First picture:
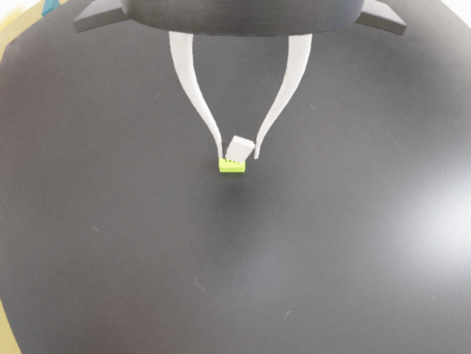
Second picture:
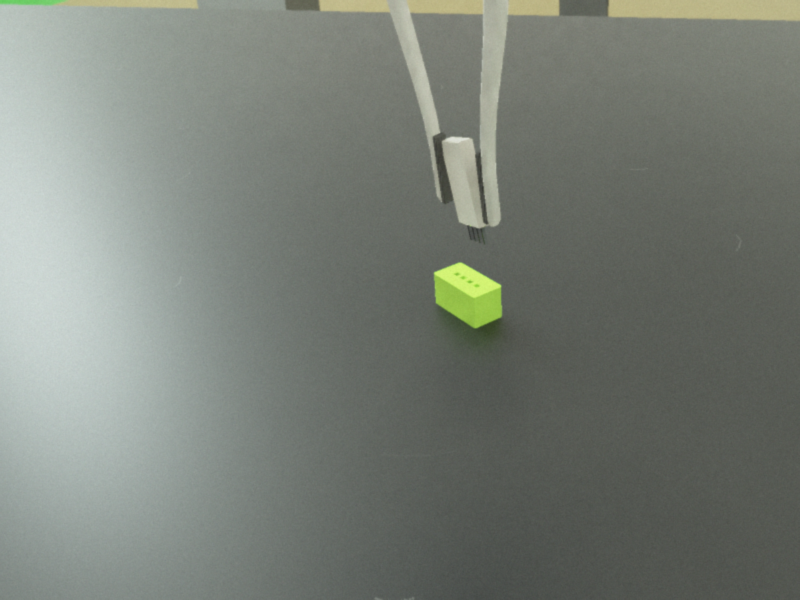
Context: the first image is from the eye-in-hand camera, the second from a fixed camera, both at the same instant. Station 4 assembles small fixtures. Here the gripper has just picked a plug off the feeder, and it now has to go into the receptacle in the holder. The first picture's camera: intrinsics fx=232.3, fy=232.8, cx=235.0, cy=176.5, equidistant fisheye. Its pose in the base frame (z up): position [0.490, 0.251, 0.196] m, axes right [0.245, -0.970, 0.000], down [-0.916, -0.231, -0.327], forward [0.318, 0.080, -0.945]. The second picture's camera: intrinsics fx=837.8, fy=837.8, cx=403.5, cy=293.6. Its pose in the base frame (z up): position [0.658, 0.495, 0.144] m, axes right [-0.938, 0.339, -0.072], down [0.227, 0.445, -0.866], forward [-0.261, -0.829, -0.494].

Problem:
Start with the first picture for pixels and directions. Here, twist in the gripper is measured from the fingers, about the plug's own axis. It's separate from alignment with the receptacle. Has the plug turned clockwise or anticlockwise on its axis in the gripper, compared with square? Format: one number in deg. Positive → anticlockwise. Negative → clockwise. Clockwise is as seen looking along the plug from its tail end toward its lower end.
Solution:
-11
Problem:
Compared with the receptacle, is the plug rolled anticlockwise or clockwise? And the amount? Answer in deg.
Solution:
Clockwise, 12°
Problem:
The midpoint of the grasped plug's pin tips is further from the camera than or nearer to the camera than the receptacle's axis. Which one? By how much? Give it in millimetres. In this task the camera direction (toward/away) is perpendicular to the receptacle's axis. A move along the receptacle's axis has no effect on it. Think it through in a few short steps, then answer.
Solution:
The first picture: lower end at [231, 161], receptacle at [232, 161]
The second picture: lower end at [479, 241], receptacle at [466, 279]
Let g be the gap along the axis, d the offset away from the first picture's camera, and s the offset to the right in the first picture
s ≈ -0.3 mm
In the first picture it looks -0.4 mm out along the axis: 0.39 g + 0.92 d = -0.4
In the second picture it looks 12.0 mm out along the axis: 0.88 g - 0.3 d + 0.38 s = 12.0
Solving: g = 11.9 mm, d = -5.5 mm
=> Nearer, 5.5 mm
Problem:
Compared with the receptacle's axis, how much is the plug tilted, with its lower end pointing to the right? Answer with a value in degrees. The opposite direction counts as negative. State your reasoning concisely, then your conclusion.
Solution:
Lower end at [231, 161]
30 mm back along its center line: [242, 144]
If it were straight, that would be at [231, 144]
The difference has a component of 11.8 px to the right
At about 1.45 px/mm, that's 11.8 / 1.45 = 8.1 mm
Its tail end leans asin(8.1 / 30) = 16° that way, so its lower end points to the left
=> -16
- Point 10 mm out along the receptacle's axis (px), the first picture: [231, 156]
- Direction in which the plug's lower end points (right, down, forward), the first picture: [-0.27, 0.34, 0.90]
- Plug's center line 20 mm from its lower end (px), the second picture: [465, 182]
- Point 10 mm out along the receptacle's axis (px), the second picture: [465, 252]
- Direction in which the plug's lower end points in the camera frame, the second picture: [0.24, 0.93, 0.29]
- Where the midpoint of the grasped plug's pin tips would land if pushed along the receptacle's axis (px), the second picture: [480, 274]
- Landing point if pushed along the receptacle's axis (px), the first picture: [231, 167]
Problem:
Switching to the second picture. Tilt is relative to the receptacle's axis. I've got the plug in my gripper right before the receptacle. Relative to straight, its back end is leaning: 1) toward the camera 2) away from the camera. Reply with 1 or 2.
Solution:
2
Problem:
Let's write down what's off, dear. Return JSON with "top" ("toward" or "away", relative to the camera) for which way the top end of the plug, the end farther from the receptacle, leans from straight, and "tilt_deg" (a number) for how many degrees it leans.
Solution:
{"top": "away", "tilt_deg": 12}
